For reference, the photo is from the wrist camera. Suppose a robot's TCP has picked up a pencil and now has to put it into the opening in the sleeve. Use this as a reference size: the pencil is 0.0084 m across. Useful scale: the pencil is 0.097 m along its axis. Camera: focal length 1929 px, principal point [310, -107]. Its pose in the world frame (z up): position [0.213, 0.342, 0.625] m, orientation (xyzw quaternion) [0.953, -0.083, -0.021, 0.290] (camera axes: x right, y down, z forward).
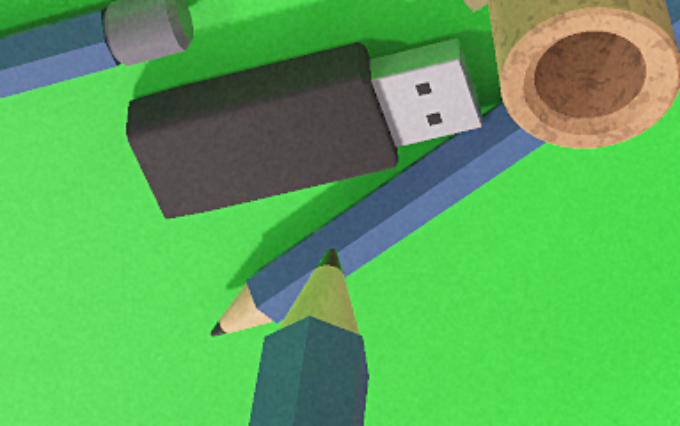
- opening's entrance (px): [591, 83]
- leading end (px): [331, 252]
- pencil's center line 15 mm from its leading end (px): [310, 400]
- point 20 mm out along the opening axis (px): [629, 265]
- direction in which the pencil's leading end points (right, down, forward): [0.11, -0.55, 0.82]
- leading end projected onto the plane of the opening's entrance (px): [330, 183]
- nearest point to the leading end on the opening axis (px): [605, 150]

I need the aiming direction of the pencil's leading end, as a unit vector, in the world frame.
[0.12, -0.02, -0.99]

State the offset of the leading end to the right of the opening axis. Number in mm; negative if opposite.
-21.6

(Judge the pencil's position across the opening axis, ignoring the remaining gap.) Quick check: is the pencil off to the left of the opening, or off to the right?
It's off to the left.

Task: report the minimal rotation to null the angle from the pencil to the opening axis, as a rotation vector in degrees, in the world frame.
[1, 7, 0]

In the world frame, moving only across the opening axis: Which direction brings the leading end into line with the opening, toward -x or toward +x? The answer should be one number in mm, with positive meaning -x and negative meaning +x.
-21.9

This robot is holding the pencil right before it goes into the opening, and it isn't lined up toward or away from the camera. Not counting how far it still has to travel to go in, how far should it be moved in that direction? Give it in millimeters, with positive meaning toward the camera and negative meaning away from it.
+7.7 mm

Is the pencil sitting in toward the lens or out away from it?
out

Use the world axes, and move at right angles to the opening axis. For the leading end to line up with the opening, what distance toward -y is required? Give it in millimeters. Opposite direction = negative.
-6.8

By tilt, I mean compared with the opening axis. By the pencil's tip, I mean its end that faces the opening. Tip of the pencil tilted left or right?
Right

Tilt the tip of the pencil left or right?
Left
